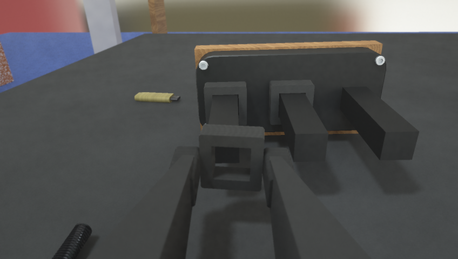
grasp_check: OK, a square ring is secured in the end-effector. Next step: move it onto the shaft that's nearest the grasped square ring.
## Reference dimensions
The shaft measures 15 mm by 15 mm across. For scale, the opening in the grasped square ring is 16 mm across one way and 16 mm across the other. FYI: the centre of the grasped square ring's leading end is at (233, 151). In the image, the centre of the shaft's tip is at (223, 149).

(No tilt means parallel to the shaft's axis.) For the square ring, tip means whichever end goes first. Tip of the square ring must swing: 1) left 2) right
1
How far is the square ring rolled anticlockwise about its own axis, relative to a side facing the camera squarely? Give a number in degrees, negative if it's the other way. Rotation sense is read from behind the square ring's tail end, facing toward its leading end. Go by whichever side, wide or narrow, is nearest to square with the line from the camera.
7.3
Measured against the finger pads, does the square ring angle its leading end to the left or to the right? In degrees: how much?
right, 4.6°
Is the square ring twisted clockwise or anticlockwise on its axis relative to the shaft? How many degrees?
clockwise, 2.2°
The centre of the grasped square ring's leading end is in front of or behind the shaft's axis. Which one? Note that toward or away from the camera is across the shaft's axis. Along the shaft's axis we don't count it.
in front
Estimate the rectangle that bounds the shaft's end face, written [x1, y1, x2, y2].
[206, 135, 239, 163]
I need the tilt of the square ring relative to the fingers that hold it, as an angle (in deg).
4.6°
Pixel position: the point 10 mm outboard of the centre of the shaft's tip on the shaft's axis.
(222, 161)
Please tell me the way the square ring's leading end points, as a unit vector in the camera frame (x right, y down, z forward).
[0.09, -0.44, 0.89]
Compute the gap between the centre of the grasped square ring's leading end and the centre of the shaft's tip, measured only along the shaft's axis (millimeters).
8.6 mm
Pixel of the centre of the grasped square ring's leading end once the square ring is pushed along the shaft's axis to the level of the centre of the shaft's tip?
(233, 142)
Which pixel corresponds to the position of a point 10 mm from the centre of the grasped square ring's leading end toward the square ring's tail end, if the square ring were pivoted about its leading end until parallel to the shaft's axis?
(232, 164)
